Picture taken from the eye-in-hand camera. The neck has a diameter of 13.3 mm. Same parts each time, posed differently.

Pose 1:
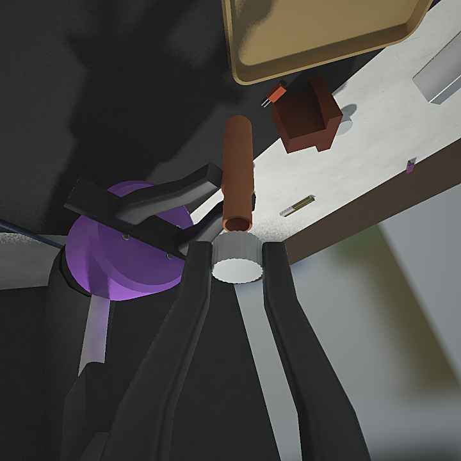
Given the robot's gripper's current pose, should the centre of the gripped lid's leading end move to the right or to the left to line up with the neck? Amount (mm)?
0 mm
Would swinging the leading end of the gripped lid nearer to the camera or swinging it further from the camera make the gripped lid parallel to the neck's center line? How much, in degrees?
0 deg
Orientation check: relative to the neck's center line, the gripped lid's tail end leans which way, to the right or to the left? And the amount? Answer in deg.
0 deg
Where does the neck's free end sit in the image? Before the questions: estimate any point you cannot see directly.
[237, 225]
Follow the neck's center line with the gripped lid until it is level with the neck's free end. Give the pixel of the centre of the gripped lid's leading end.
[237, 225]

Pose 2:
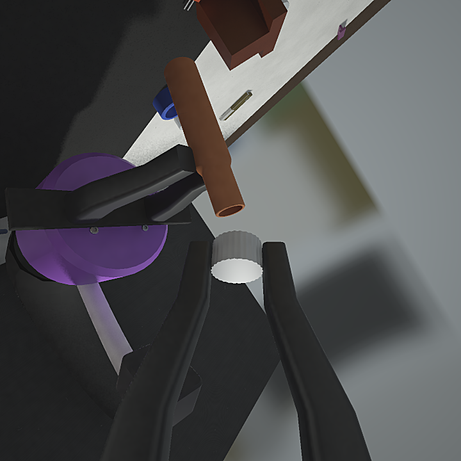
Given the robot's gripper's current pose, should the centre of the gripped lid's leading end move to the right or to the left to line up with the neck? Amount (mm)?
2 mm right
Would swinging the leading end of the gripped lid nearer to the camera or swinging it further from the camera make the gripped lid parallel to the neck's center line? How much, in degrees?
26 deg nearer
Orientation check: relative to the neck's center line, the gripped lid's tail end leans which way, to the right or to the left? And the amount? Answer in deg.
16 deg left
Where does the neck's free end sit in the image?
[230, 211]
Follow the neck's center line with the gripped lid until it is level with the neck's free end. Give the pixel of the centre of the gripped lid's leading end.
[226, 213]

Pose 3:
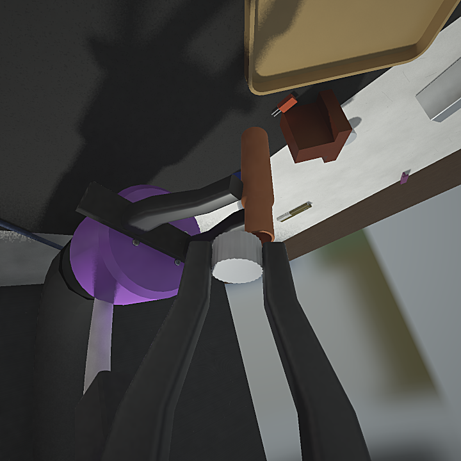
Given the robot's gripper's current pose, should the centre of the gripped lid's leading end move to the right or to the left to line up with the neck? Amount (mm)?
10 mm right
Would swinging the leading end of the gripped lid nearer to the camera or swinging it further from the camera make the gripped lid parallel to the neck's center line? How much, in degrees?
0 deg
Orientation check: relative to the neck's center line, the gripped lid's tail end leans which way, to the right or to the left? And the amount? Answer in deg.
0 deg
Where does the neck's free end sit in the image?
[259, 239]
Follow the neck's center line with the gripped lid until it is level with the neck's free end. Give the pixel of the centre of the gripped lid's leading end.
[237, 232]

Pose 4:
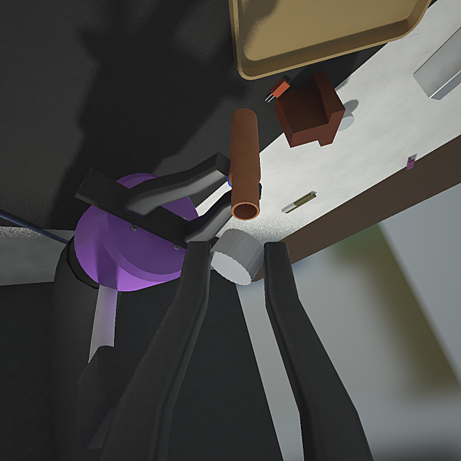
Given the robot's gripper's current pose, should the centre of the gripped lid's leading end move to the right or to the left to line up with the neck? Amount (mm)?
1 mm right
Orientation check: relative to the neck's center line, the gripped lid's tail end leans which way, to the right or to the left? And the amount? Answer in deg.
30 deg left
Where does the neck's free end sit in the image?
[245, 211]
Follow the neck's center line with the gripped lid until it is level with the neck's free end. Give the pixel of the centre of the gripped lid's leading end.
[244, 211]

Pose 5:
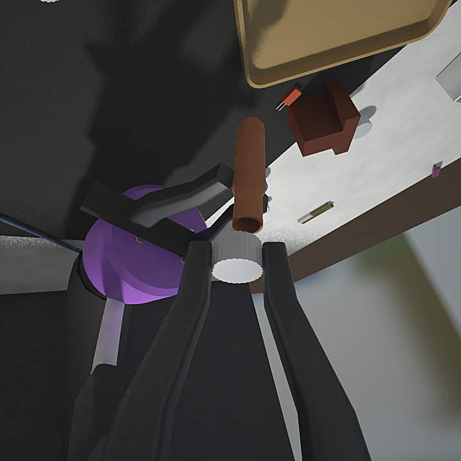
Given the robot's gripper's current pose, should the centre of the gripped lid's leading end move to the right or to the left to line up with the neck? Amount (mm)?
4 mm right
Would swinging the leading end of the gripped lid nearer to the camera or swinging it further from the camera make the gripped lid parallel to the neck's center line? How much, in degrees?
2 deg further
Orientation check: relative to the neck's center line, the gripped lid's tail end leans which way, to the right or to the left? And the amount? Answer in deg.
3 deg right
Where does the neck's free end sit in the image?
[247, 225]
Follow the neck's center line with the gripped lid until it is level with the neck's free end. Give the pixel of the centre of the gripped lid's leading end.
[238, 229]

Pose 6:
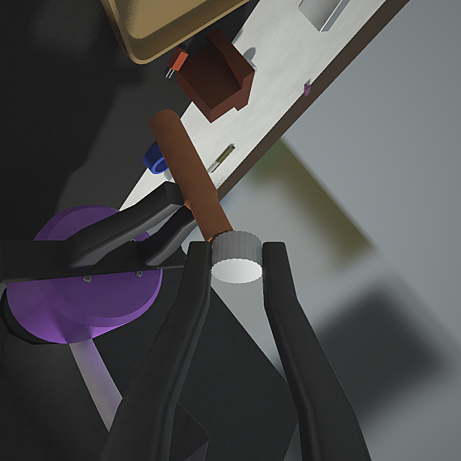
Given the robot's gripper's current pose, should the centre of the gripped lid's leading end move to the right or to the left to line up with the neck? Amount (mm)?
5 mm left
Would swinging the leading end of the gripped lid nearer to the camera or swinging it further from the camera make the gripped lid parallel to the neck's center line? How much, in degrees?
17 deg nearer
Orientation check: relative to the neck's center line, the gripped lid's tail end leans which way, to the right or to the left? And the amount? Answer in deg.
23 deg left
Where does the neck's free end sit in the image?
[220, 238]
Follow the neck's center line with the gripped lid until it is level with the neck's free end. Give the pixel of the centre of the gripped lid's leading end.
[230, 231]

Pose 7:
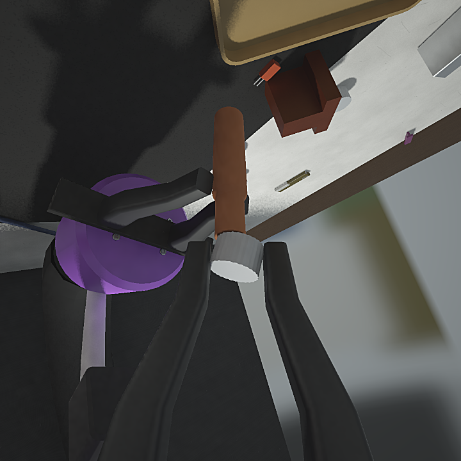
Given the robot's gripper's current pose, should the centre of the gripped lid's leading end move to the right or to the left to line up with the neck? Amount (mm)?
4 mm left
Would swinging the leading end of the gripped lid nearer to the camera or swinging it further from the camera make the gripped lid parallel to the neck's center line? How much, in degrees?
0 deg
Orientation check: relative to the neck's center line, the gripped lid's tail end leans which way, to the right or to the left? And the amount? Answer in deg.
15 deg left
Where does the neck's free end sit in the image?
[230, 237]
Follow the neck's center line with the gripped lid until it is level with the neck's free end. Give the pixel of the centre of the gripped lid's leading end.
[240, 237]
